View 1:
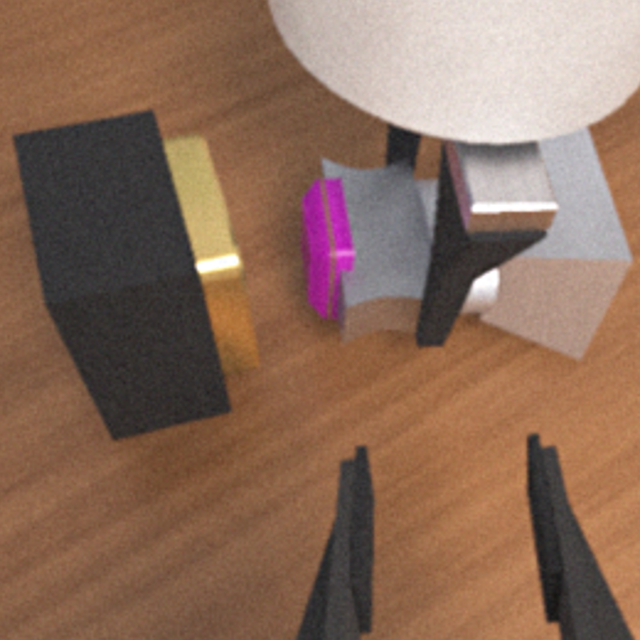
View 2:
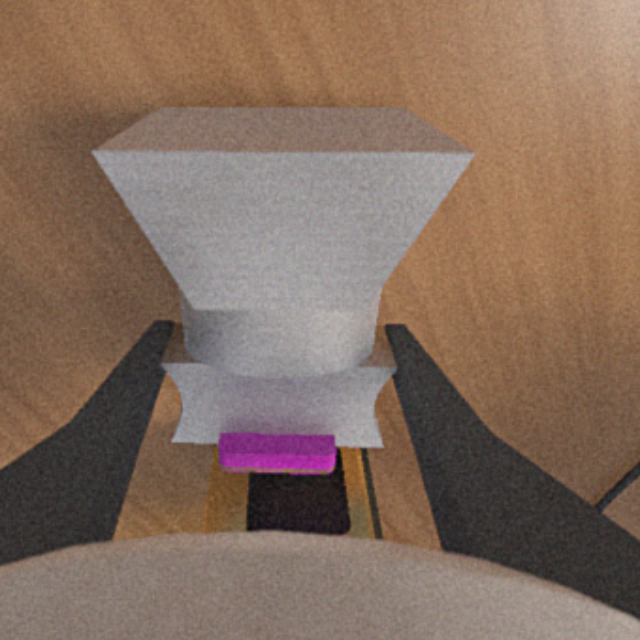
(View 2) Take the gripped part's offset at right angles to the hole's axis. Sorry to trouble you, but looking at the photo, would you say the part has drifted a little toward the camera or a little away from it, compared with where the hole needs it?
away
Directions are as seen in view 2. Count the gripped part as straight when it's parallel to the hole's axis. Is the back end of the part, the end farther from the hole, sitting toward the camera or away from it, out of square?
Away from it
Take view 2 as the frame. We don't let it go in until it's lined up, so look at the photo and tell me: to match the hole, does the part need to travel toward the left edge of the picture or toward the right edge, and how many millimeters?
Toward the right edge, 2.2 mm
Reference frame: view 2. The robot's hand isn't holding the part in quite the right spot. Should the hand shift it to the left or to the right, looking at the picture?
It should shift it to the right.
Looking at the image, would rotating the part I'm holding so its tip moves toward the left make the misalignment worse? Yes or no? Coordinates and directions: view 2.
Yes
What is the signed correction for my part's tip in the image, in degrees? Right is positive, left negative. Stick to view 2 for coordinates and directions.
9°
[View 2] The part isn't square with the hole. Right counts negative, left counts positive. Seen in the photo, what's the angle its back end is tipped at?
-9°
